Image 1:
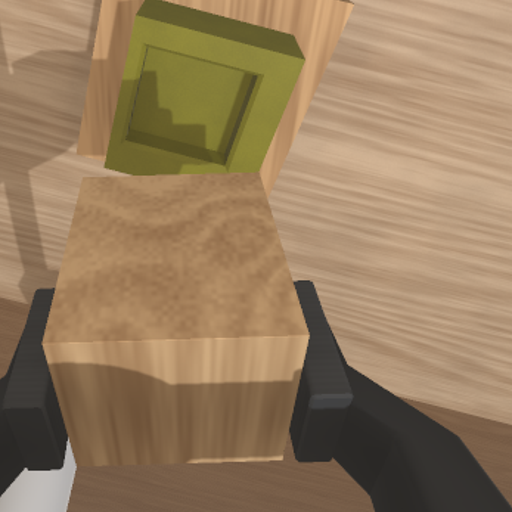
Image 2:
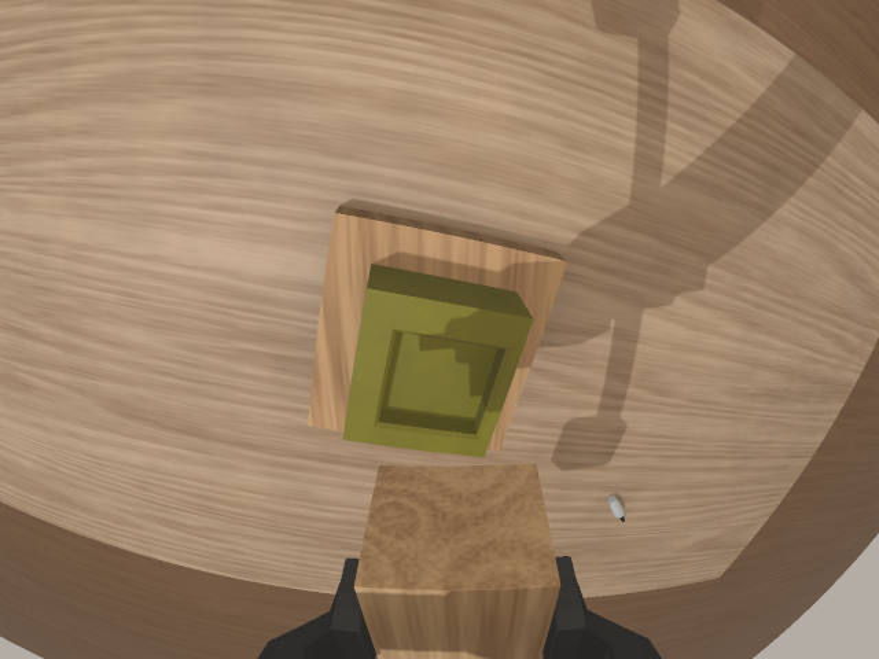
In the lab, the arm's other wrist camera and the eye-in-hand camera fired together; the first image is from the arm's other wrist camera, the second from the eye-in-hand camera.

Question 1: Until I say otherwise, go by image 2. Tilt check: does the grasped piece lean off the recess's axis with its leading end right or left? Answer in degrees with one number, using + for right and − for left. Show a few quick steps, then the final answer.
Leading end at [458, 518]
30 mm back along its center line: [458, 589]
If it were straight, that would be at [470, 591]
The difference has a component of 11.5 px left
At about 3.39 px/mm, that's 11.5 / 3.39 = 3.4 mm
Its rear end leans asin(3.4 / 30) = 7° that way, so its leading end points right
So: +7
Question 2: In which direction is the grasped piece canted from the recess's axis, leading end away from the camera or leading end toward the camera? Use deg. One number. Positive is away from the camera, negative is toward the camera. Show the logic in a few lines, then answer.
Leading end at [458, 518]
30 mm back along its center line: [458, 589]
If it were straight, that would be at [470, 591]
The difference has a component of 2.8 px toward the camera
At about 1.63 px/mm, that's 2.8 / 1.63 = 1.7 mm
Its rear end leans asin(1.7 / 30) = 3° that way, so its leading end points away from the camera
So: +3
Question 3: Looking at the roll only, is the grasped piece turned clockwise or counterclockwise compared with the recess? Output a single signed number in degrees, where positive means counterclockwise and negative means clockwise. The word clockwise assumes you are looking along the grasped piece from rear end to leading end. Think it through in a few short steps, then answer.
Across its leading end, its midline runs from [387, 517] to [530, 516]
Matched to the recess, that would run from [387, 505] to [526, 528]
So it's rolled about 15° counterclockwise
So: +15
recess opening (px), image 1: [187, 111]
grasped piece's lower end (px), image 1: [172, 237]
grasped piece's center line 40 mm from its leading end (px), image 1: [176, 377]
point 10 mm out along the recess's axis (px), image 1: [186, 122]
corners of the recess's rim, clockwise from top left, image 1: [146, 48], [258, 77], [224, 168], [124, 142]
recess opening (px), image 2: [440, 389]
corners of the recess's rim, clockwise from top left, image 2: [396, 333], [506, 351], [477, 436], [378, 424]
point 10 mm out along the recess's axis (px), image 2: [441, 401]
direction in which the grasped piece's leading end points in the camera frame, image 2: [0.00, -0.39, 0.92]
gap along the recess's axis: 79.9 mm
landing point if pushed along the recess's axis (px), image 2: [438, 390]
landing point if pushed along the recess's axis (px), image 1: [189, 111]
